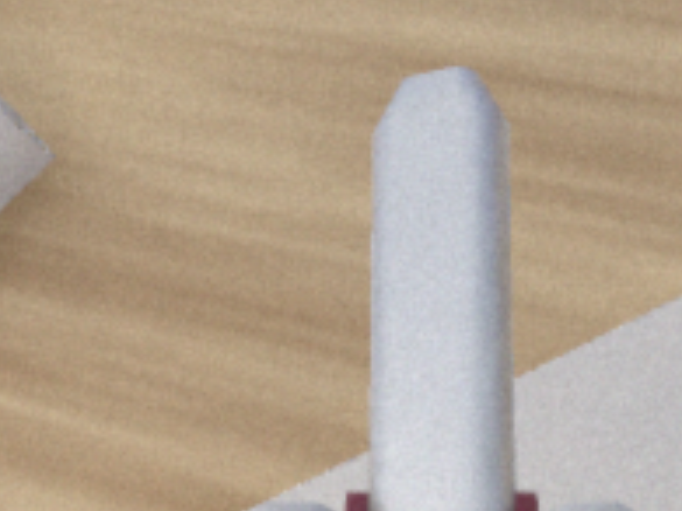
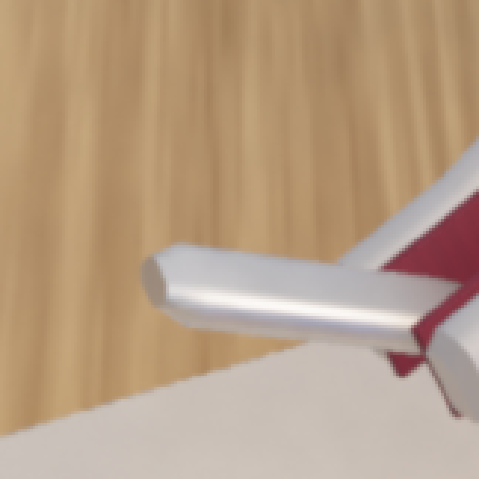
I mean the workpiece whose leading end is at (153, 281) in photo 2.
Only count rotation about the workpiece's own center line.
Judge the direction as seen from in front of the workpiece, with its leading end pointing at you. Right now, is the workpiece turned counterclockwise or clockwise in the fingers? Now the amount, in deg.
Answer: Clockwise, 24°
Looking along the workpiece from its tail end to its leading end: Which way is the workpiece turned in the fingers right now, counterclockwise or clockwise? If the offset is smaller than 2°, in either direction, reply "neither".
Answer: Counterclockwise
